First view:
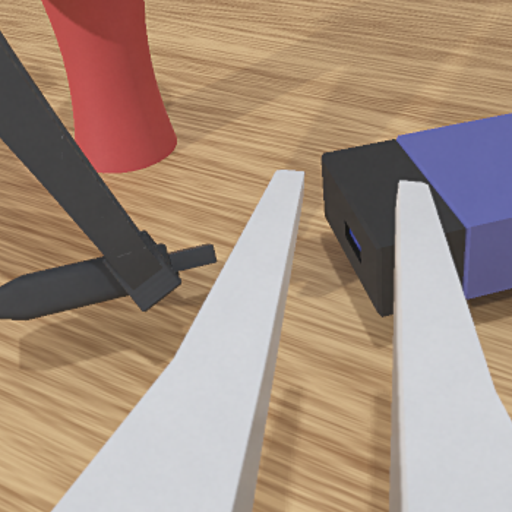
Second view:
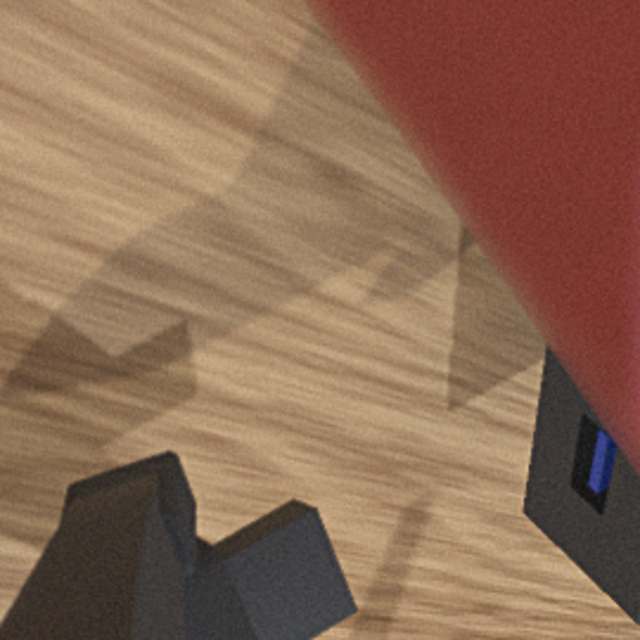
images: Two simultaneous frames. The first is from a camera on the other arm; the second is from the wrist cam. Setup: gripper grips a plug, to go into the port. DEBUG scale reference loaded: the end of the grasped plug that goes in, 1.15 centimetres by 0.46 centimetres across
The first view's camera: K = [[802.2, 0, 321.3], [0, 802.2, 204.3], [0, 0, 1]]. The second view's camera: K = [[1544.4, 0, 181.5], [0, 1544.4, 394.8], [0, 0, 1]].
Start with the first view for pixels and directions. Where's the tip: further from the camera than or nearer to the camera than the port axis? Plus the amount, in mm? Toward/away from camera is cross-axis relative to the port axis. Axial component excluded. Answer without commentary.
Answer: further, 8 mm

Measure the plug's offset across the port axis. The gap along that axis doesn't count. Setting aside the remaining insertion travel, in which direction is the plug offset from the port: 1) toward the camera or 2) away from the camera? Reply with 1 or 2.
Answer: 2

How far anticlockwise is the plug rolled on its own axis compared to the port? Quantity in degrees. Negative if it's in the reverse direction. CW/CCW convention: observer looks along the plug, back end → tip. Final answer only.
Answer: 33.4

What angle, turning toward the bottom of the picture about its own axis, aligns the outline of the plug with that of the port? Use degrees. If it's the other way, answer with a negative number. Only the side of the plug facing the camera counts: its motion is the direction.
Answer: 33.4

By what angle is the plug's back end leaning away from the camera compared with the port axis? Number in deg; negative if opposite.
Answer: -1.1

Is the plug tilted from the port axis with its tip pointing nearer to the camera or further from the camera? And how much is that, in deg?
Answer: further, 1.1°
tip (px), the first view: (213, 252)
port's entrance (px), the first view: (352, 241)
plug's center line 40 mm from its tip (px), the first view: (48, 291)
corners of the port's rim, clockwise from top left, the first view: (344, 219), (360, 247), (361, 264), (345, 236)
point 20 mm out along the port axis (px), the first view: (274, 259)
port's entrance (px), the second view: (592, 465)
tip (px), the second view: (327, 553)
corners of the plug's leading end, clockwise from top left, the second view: (295, 496), (317, 506), (359, 611), (336, 598)
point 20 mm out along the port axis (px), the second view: (442, 553)
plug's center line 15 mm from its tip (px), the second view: (194, 632)
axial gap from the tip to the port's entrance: 34 mm
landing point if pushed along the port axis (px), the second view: (597, 399)
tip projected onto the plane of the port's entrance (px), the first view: (341, 224)

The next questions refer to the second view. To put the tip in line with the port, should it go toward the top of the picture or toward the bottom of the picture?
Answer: down

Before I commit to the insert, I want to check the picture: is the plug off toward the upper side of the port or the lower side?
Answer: It's off toward the upper side in the picture.
